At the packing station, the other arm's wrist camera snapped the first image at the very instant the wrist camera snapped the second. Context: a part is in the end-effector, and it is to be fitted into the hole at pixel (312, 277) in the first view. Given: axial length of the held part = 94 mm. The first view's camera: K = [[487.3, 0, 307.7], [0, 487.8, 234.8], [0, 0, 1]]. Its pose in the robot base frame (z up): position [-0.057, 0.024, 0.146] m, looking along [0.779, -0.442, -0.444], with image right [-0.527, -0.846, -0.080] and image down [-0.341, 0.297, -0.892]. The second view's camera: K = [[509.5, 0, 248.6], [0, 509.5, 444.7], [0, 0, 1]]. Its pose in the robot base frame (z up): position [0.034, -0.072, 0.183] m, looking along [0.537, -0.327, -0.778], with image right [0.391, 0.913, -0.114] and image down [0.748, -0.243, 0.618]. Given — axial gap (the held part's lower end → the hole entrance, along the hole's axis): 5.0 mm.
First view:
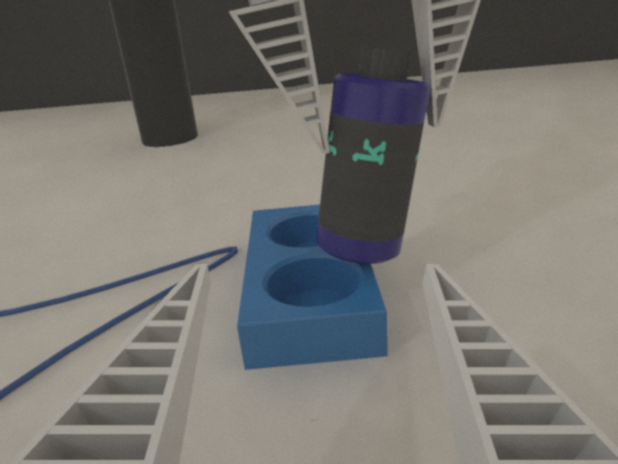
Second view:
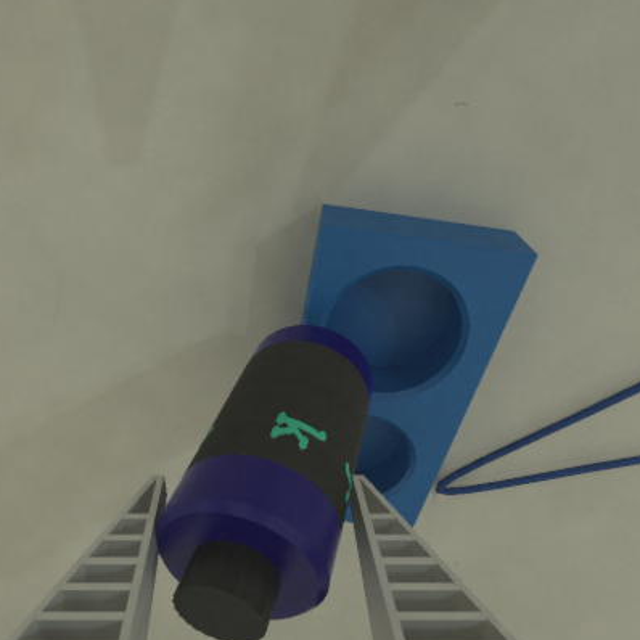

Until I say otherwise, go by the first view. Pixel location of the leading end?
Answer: (357, 247)
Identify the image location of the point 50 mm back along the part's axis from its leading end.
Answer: (372, 149)
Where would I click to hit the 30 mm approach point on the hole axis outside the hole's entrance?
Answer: (307, 220)
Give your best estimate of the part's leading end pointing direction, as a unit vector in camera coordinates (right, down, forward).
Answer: [-0.10, 0.92, 0.37]
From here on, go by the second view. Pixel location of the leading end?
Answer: (310, 378)
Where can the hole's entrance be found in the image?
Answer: (391, 339)
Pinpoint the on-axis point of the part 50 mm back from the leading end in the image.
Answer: (272, 477)
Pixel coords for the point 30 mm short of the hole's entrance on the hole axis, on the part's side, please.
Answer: (402, 386)
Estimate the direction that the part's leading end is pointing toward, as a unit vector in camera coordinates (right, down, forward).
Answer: [0.30, -0.63, 0.71]
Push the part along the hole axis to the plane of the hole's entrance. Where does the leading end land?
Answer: (310, 371)
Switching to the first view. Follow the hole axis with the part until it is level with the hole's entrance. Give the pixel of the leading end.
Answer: (358, 255)
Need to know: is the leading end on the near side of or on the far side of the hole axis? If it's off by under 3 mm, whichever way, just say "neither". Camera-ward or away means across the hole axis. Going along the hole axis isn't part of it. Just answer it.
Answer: Far side
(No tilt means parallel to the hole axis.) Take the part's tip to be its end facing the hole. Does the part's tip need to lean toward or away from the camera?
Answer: It needs to lean away from the camera.
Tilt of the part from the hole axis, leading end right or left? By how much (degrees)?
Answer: Left, 10°
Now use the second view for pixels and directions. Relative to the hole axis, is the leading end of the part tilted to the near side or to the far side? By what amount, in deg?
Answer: Near side, 1°
